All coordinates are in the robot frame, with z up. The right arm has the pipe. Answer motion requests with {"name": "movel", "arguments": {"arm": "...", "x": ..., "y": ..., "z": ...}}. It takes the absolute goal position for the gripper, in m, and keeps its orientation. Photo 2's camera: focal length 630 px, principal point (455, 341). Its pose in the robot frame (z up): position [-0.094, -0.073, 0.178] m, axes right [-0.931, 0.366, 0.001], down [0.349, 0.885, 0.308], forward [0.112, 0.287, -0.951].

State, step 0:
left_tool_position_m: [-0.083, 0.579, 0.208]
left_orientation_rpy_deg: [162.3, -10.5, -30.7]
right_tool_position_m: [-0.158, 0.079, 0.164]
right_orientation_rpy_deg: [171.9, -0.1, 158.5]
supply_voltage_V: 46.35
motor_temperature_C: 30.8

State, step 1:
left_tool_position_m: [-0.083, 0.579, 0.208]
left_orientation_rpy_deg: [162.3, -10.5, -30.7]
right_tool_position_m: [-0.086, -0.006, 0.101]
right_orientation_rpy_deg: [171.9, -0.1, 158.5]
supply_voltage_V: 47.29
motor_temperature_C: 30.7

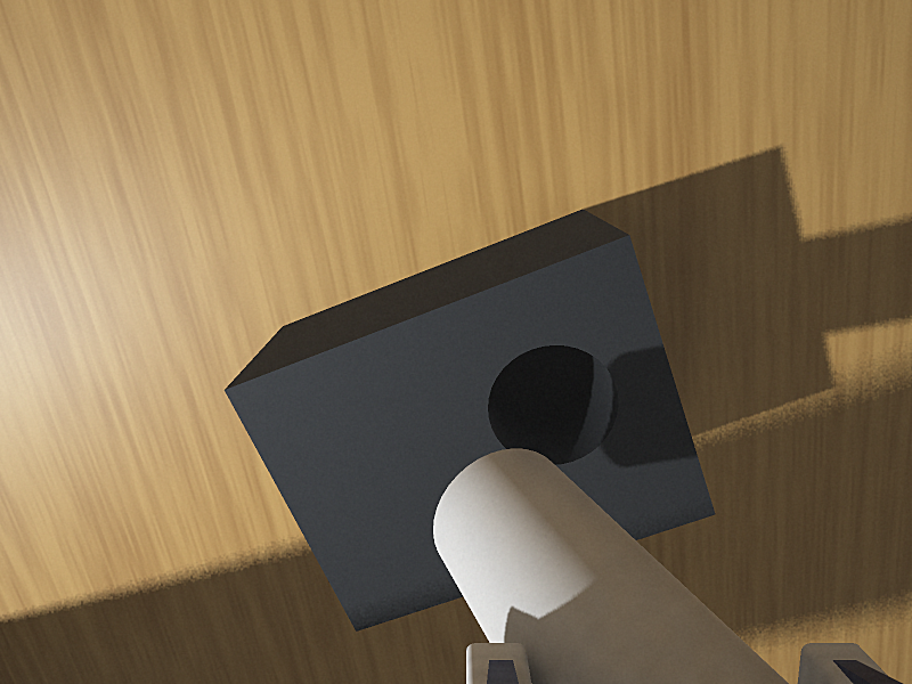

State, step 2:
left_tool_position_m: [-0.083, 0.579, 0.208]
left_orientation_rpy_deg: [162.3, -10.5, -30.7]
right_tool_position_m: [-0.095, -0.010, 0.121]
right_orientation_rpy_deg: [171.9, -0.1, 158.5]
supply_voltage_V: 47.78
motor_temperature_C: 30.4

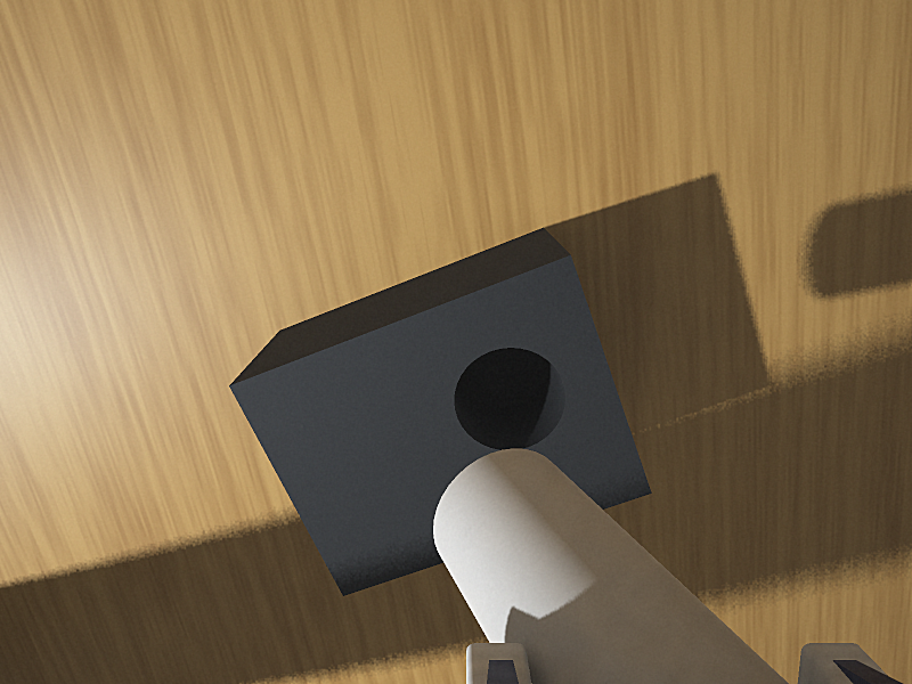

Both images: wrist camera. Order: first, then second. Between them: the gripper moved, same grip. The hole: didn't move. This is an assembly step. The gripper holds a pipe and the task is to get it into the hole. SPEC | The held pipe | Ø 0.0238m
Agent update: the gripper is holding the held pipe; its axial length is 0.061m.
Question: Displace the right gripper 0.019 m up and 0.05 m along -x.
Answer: {"name": "movel", "arguments": {"arm": "right", "x": -0.145, "y": -0.010, "z": 0.140}}
